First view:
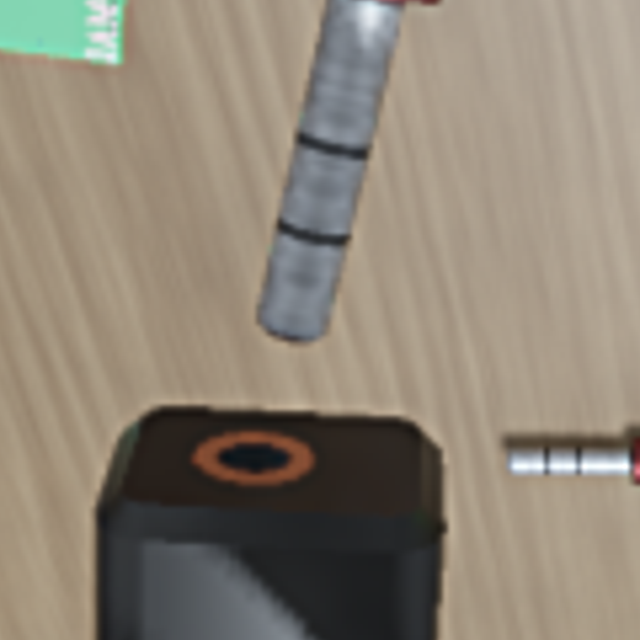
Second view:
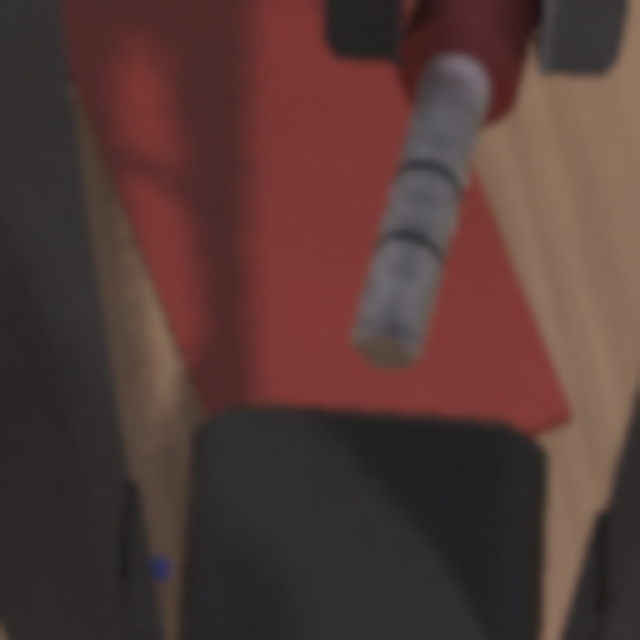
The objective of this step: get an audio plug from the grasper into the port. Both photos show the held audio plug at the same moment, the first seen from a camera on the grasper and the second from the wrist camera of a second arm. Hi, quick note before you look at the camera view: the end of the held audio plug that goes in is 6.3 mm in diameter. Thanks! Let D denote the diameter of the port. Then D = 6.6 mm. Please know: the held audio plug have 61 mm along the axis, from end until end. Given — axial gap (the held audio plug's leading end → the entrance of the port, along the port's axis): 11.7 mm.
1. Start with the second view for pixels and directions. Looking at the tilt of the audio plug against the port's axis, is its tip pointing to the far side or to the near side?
near side

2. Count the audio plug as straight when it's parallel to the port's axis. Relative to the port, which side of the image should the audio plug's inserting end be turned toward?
Right

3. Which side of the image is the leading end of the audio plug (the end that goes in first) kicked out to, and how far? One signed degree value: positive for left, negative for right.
10°

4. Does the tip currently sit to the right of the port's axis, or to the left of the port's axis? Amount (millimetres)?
2.7 mm right

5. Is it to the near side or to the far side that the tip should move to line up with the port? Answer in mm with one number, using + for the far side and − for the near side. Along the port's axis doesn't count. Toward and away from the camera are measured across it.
0.2

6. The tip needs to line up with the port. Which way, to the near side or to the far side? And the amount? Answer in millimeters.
0.2 mm to the far side
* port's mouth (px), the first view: (254, 457)
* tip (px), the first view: (289, 334)
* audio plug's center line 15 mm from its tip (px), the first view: (328, 165)
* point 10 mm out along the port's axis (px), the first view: (257, 351)
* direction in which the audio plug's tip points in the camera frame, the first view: [-0.24, 0.92, 0.30]
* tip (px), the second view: (384, 352)
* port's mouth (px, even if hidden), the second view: (346, 476)
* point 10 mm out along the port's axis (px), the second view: (352, 370)
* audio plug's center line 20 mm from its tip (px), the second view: (434, 166)
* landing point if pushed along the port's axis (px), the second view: (377, 477)
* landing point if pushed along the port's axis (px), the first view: (284, 459)
